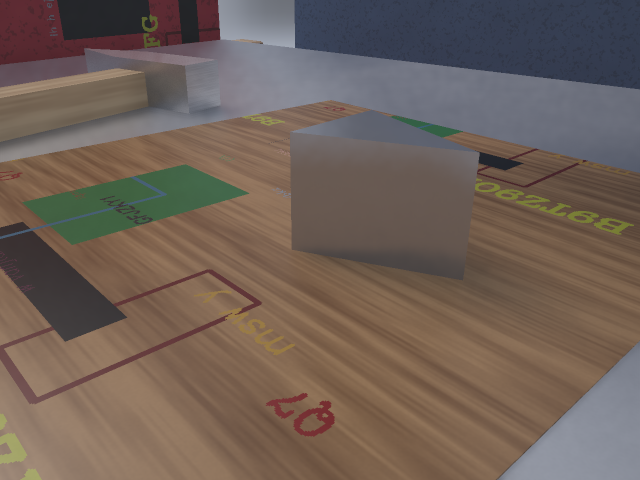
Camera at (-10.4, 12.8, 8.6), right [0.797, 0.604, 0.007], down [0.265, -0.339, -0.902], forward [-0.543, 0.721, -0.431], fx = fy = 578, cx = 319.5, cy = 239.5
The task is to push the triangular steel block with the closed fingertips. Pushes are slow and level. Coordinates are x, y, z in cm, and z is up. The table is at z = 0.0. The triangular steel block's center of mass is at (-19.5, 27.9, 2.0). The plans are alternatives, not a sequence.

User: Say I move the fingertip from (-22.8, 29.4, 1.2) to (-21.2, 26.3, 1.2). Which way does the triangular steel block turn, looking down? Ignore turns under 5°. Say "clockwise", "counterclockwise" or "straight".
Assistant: counterclockwise

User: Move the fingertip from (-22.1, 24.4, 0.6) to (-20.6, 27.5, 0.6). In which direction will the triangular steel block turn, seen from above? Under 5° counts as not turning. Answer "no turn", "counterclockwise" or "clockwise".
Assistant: clockwise

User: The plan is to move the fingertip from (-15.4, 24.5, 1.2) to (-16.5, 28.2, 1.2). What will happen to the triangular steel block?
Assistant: It slides, and turns counterclockwise by about 30° (seen from above).
